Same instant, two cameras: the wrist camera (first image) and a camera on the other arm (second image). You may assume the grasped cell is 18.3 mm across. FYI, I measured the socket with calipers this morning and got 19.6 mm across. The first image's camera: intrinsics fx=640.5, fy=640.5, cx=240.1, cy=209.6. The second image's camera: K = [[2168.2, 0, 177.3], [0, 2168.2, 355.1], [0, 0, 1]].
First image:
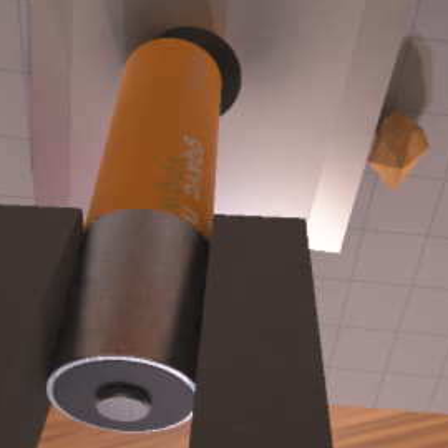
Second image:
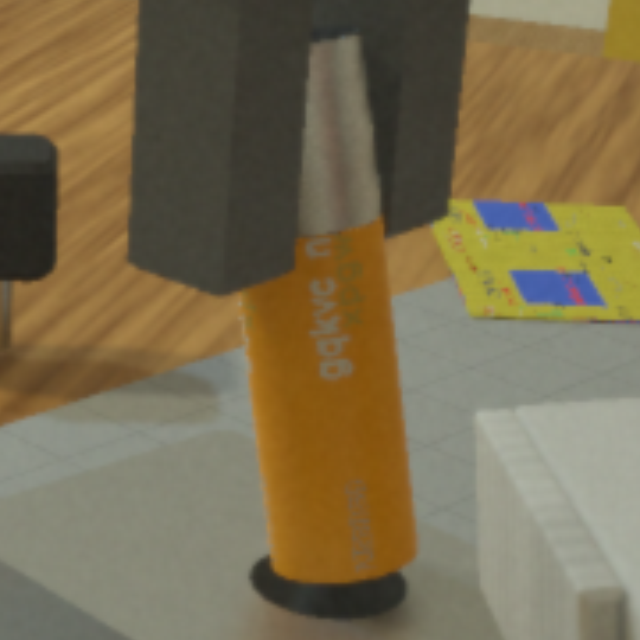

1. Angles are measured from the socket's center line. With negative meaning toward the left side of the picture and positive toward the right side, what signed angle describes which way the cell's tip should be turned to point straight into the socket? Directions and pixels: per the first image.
+4.2°
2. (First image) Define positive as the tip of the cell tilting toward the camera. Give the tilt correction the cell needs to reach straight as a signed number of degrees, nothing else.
-12.2
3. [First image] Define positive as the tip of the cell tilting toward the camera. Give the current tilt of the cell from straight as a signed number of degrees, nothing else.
12.2
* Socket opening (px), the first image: (190, 77)
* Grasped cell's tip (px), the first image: (172, 80)
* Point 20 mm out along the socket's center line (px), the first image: (179, 121)
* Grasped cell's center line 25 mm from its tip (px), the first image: (159, 169)
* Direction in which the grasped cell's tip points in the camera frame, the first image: [0.01, -0.71, 0.70]
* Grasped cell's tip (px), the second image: (345, 559)
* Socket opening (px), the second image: (328, 581)
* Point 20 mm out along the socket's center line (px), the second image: (341, 433)
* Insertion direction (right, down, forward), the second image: [-0.05, 0.93, 0.37]
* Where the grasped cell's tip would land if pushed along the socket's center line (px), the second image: (344, 573)
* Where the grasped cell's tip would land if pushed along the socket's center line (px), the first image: (173, 76)
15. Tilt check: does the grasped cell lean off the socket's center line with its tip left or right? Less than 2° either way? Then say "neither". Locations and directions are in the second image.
Right
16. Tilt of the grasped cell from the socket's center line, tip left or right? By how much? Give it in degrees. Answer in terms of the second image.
11.1° right
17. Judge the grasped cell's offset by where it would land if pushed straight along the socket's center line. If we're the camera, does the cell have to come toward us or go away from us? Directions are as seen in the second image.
toward us
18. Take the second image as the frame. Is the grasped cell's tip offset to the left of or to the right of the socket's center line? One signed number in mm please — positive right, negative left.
1.8
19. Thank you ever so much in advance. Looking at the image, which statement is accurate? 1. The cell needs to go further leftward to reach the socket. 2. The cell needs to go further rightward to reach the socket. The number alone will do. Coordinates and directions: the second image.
1
